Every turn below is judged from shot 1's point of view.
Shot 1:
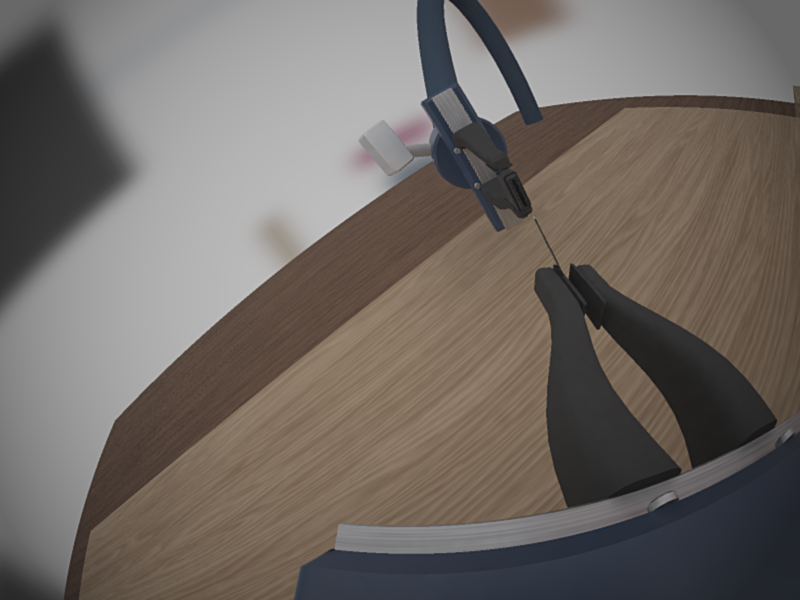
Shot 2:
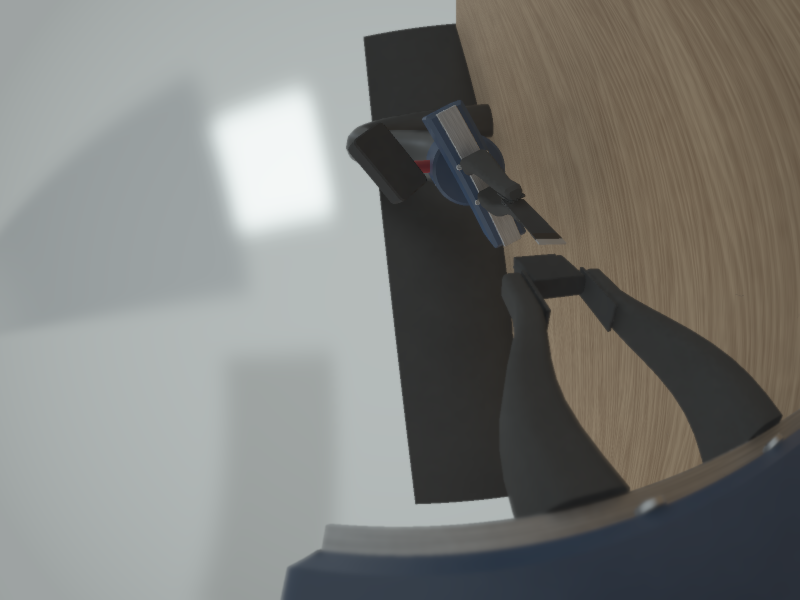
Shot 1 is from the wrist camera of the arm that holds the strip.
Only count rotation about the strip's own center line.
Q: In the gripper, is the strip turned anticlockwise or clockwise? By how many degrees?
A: 28° anticlockwise
